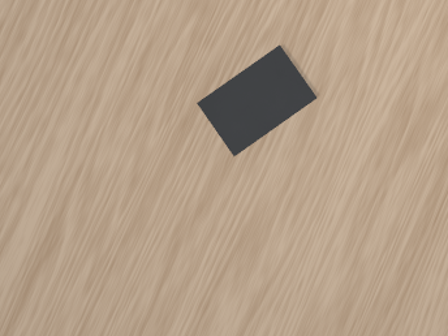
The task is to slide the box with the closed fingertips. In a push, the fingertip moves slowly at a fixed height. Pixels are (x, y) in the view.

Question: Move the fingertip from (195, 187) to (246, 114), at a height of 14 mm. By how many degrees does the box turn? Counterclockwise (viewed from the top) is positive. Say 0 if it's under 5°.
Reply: 0
